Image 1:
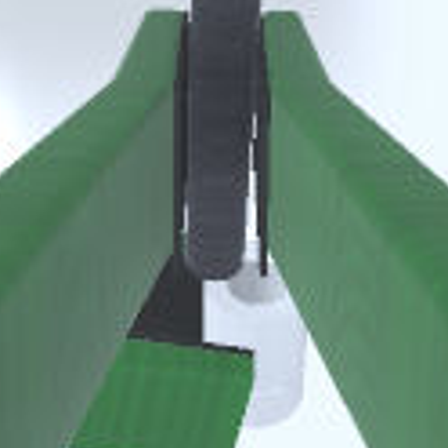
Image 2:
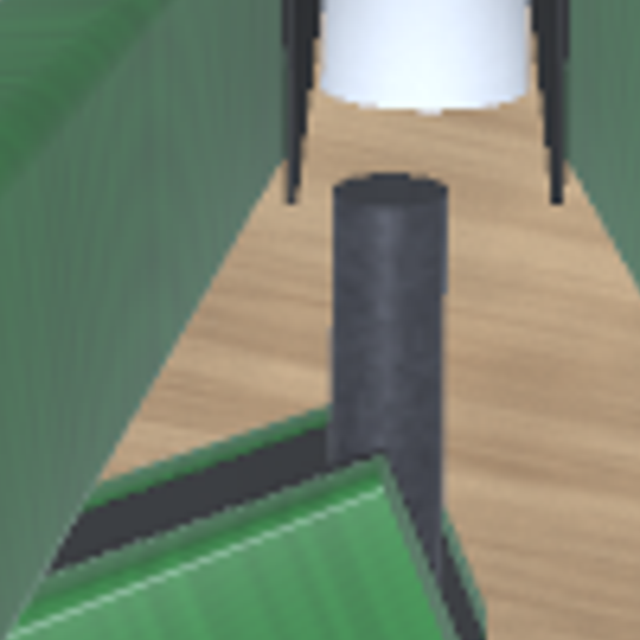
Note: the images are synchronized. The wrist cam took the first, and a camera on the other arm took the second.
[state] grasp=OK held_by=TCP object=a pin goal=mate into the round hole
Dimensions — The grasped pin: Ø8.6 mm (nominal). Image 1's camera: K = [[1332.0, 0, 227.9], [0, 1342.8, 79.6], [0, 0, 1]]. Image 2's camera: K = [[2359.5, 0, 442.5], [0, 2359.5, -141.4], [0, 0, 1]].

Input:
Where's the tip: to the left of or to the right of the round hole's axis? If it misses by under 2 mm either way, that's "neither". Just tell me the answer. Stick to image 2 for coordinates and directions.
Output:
left

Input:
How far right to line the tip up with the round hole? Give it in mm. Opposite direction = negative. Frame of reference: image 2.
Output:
+2.5

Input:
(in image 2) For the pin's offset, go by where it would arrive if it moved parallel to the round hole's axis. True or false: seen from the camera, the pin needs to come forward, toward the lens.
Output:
False

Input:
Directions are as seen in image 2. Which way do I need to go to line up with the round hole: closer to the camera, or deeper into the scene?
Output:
Deeper into the scene.
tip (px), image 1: [214, 259]
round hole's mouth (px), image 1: [257, 279]
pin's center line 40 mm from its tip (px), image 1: [224, 32]
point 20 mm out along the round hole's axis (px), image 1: [261, 178]
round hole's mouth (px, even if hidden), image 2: [424, 86]
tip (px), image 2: [390, 189]
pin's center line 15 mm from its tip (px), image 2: [387, 383]
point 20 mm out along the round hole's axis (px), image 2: [421, 339]
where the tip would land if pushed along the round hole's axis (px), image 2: [391, 104]
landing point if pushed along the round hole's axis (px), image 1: [214, 290]

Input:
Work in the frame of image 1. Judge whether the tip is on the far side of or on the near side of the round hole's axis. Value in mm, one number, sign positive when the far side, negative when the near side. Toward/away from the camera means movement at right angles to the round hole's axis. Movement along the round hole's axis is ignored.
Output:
-2.3

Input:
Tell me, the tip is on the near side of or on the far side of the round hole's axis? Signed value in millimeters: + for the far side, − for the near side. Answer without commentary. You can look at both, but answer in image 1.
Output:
-2.3
